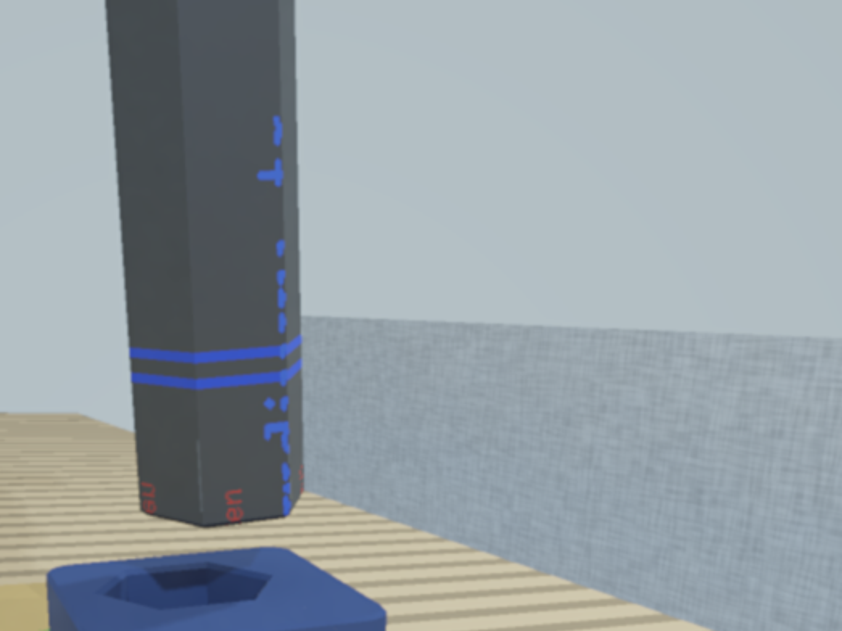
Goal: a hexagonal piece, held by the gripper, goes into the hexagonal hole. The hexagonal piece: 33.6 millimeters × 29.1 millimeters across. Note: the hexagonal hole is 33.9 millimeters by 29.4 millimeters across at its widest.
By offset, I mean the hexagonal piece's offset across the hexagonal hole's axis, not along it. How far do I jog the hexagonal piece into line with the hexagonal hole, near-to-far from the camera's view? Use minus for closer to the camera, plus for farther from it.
-3.9 mm

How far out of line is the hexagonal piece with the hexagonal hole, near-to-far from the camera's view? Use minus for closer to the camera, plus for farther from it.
+3.9 mm

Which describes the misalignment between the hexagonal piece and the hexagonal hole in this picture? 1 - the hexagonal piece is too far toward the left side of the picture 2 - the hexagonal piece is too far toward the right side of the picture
2

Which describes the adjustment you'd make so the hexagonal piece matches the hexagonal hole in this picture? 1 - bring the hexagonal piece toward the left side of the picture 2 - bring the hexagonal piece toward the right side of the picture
1

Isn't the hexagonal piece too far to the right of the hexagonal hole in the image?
Yes

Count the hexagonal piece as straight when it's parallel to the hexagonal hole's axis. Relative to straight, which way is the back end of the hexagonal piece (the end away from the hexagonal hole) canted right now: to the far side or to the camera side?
Camera side

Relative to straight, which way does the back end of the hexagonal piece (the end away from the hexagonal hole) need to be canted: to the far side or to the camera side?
Far side
